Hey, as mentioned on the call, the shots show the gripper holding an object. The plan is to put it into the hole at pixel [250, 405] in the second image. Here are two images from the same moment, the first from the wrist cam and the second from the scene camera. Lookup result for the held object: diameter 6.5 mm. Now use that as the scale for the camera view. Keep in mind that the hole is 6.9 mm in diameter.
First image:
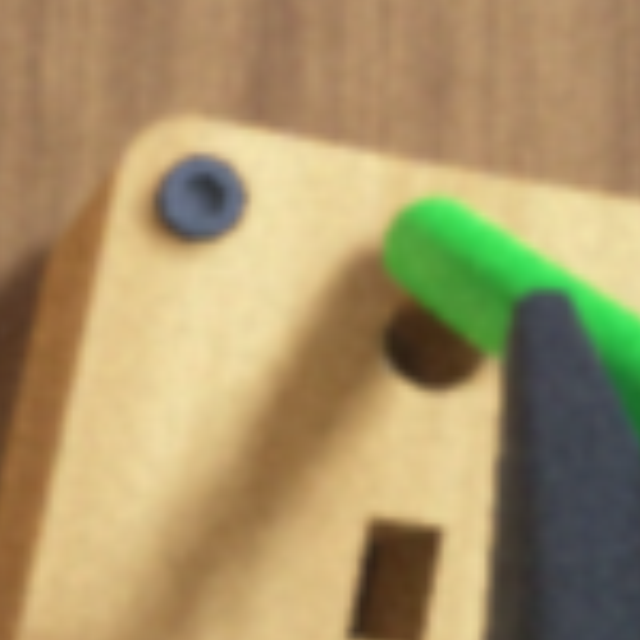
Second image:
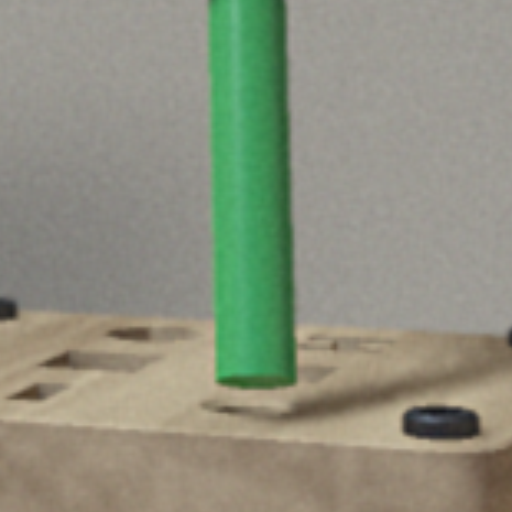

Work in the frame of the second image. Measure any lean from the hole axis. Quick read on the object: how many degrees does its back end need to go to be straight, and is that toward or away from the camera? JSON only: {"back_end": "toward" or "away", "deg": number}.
{"back_end": "toward", "deg": 21.5}
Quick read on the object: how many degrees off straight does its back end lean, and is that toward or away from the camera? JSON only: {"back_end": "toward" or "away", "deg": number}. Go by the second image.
{"back_end": "away", "deg": 21.5}
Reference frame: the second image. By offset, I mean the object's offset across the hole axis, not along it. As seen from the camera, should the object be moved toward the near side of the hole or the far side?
far
